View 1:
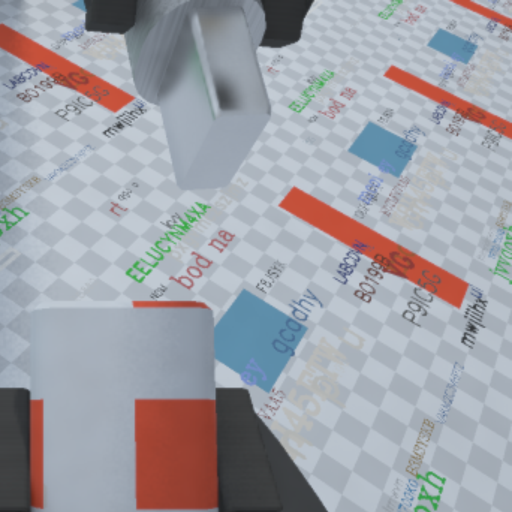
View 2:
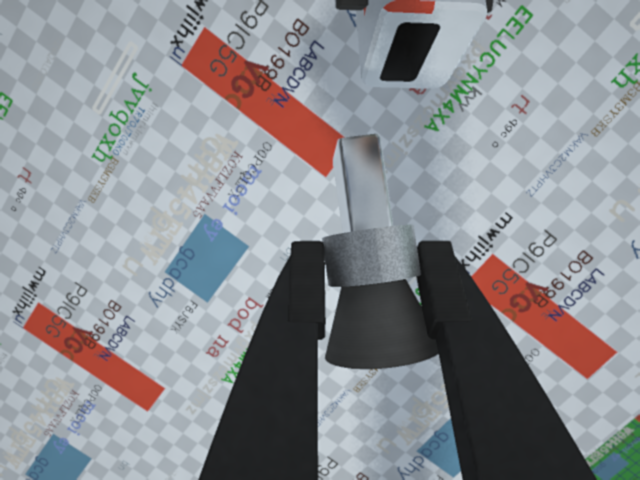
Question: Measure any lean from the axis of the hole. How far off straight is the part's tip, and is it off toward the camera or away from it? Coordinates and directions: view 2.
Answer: 15°, toward the camera
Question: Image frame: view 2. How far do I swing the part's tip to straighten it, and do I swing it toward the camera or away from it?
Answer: 15°, away from the camera
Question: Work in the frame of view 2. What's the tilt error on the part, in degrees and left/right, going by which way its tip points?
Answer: 3° left
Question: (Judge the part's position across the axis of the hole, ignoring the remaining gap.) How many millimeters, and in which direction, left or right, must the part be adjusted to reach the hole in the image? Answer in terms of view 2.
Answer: 18.8 mm, right
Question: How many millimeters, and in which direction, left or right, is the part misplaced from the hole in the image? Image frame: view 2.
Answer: 18.8 mm, left
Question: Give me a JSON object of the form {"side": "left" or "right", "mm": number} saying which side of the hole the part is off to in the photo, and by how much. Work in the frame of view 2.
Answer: {"side": "left", "mm": 18.8}
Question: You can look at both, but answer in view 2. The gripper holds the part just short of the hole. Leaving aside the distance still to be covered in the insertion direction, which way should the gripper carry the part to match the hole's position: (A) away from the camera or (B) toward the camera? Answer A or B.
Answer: A
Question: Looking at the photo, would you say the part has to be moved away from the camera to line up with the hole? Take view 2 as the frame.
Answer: Yes
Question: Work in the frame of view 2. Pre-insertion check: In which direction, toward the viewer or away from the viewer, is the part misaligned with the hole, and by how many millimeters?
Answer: Toward the viewer, 5.1 mm
